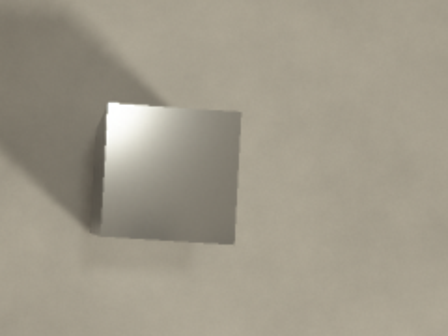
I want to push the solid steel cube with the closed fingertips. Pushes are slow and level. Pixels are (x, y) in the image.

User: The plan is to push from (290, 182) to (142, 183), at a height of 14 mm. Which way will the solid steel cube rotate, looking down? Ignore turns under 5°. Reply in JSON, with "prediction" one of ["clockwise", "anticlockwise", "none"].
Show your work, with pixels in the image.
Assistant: In the image, it goes mostly left.
The center of mass is at (156, 179). Projected to the push's height, it's at (150, 182).
The push's line passes through the center of mass.
Pushing left, through the center of mass, slides it with almost no turn.
Answer: {"prediction": "none"}
